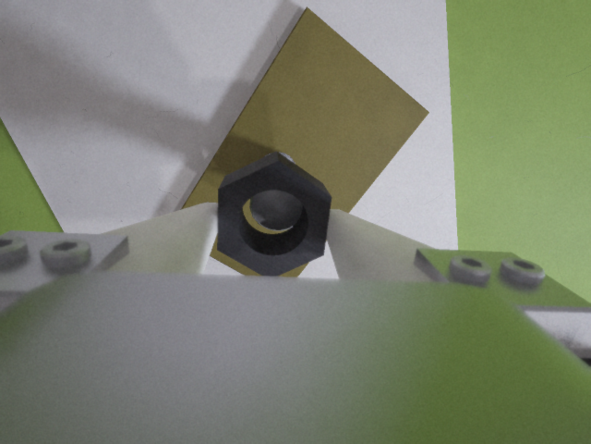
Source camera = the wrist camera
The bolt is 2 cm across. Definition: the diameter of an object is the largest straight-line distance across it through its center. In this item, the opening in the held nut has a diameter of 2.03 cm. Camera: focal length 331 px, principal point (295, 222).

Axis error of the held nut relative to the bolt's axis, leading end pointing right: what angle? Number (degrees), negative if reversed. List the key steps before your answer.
Leading end at (272, 206)
10 mm back along its center line: (273, 216)
If it were straight, that would be at (272, 216)
The difference has a component of 0.6 px right
At about 3.23 px/mm, that's 0.6 / 3.23 = 0.2 mm
Its rear end leans asin(0.2 / 10) = 1° that way, so its leading end points left
Answer: -1

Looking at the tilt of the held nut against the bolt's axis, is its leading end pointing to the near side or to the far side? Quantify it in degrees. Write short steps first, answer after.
Leading end at (272, 206)
10 mm back along its center line: (273, 216)
If it were straight, that would be at (272, 216)
The difference has a component of 0.7 px to the near side
At about 3.02 px/mm, that's 0.7 / 3.02 = 0.2 mm
Its rear end leans asin(0.2 / 10) = 1° that way, so its leading end points to the far side
Answer: 1° to the far side

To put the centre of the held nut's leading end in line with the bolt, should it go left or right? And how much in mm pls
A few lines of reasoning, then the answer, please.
Leading end at (272, 206), bolt at (278, 205)
Gap along the axis ≈ 0.6 mm
Pushed straight on, it lands at (272, 205)
Its miss has a component of 5.7 px left
Scale that way ≈ 2.94 px/mm
Offset = 5.7 / 2.94 = 1.9 mm
Answer: 1.9 mm right
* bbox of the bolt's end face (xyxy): [251, 179, 304, 230]
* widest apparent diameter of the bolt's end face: 53 px
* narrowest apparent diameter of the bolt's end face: 50 px
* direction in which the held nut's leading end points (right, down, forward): [-0.08, -0.35, 0.93]
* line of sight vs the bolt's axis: 19°
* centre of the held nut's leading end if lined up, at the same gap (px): (278, 206)
